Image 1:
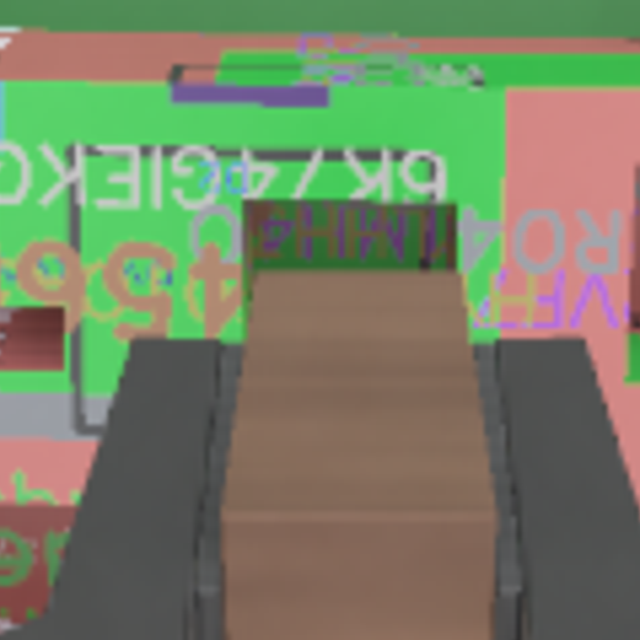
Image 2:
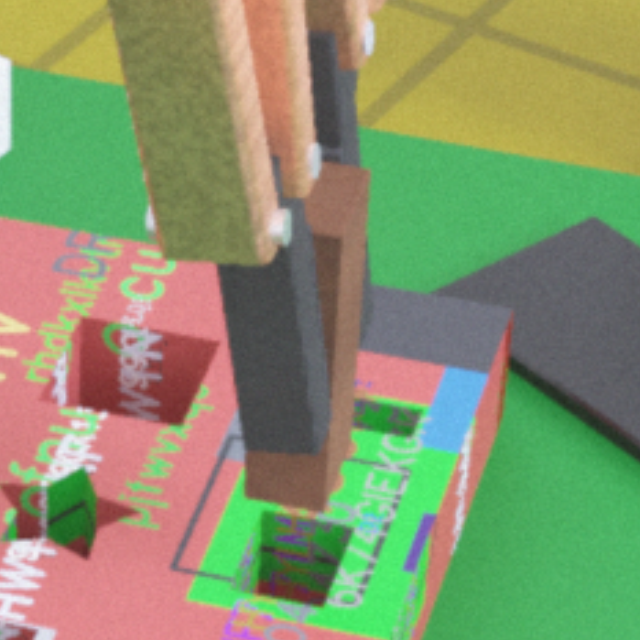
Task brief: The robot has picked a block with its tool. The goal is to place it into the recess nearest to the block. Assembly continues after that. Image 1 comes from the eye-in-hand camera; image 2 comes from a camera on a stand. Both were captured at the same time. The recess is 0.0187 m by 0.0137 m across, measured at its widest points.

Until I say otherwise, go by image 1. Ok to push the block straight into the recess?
Yes. It's lined up and straight, so slide it straight in.
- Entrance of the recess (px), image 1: (349, 274)
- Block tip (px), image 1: (358, 337)
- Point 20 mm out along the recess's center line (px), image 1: (348, 355)
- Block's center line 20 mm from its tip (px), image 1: (358, 433)
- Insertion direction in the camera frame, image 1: [0.00, -0.14, 0.99]
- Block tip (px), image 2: (297, 471)
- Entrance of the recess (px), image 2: (292, 558)
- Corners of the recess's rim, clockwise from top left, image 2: (262, 508), (356, 527), (323, 608), (227, 589)
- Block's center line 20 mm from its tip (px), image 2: (304, 355)
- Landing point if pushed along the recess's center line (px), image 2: (292, 561)
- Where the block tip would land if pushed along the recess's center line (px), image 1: (358, 273)
